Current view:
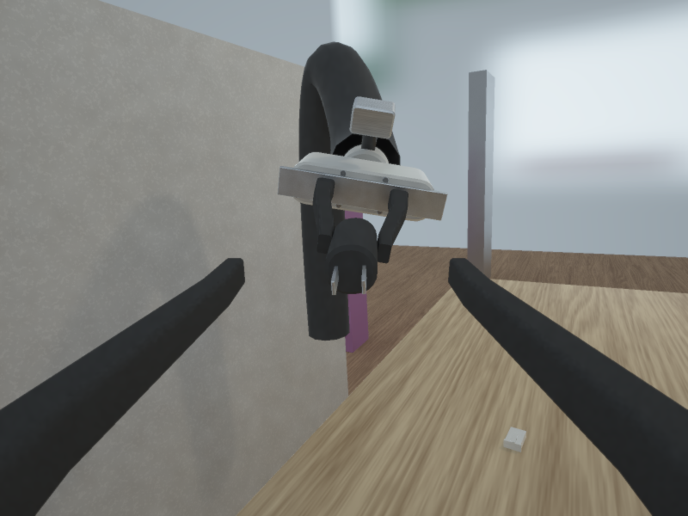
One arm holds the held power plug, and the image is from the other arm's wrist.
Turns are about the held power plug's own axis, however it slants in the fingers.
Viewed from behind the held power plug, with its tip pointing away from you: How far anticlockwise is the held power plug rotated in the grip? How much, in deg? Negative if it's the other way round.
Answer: -12.2
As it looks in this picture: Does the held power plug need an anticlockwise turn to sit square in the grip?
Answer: no
